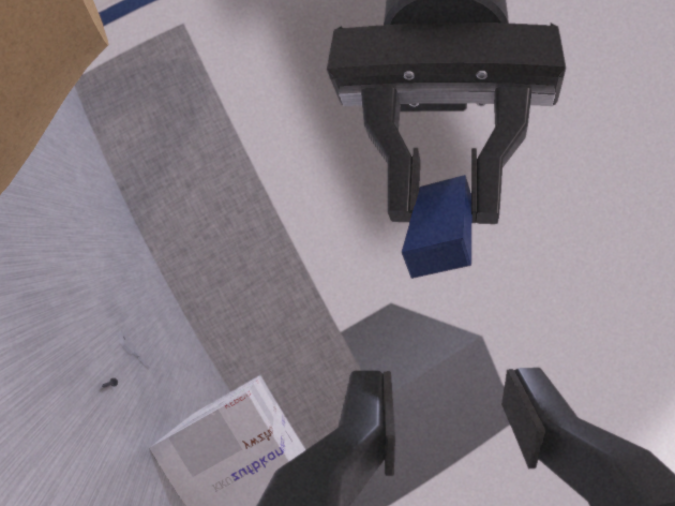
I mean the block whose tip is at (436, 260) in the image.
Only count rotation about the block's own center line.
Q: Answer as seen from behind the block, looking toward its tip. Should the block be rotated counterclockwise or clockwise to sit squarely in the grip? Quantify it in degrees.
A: counterclockwise, 16.3 degrees
